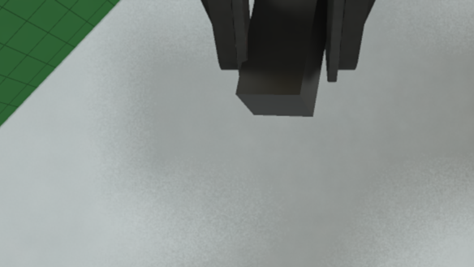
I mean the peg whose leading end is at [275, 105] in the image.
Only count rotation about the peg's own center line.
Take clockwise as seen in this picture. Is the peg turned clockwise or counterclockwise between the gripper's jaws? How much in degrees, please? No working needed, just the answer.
18 degrees counterclockwise
